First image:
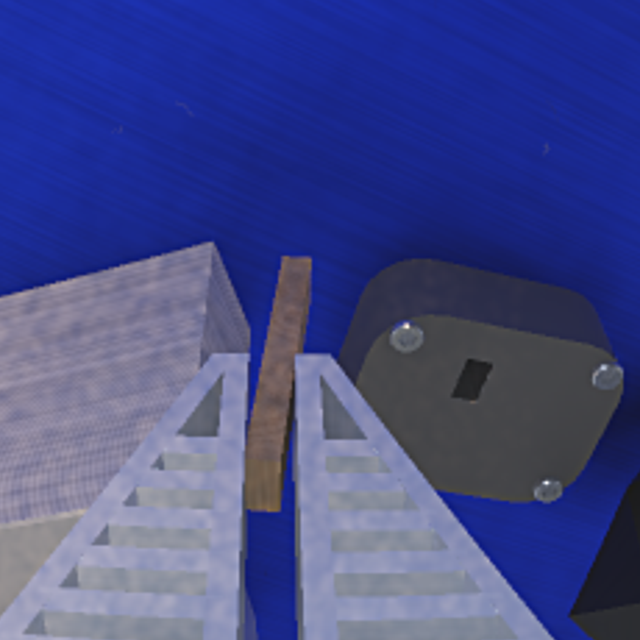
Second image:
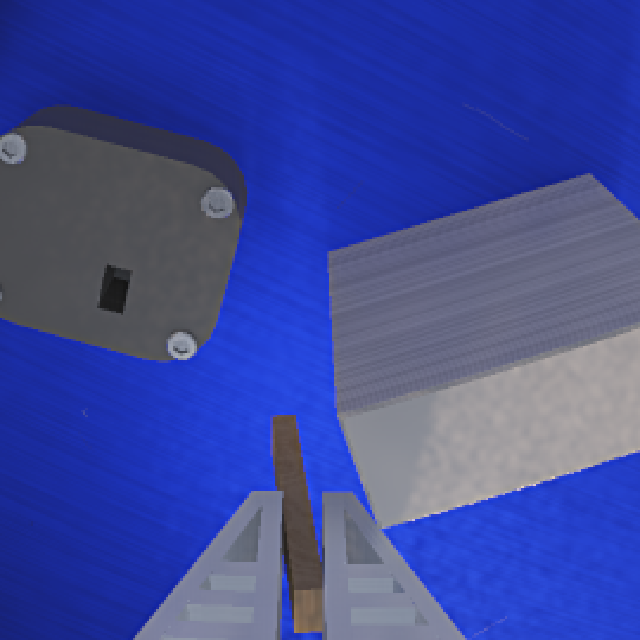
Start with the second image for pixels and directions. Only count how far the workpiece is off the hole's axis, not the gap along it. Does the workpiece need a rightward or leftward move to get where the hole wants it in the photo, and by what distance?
Leftward, 38.3 mm
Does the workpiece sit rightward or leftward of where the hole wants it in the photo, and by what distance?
Rightward, 38.3 mm
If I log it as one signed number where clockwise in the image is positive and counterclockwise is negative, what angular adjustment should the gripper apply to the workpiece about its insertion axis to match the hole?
14°
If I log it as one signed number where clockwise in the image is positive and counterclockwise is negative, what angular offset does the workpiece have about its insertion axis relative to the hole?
-14°
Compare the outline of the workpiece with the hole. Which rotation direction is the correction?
Clockwise
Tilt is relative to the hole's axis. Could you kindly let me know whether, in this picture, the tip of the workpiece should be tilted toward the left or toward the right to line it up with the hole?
The tip should be tilted toward the right.
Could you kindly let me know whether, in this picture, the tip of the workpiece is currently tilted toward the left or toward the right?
The tip is tilted toward the left.
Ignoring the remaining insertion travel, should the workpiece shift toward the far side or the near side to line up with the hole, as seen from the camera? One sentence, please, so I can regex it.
It should shift toward the near side.
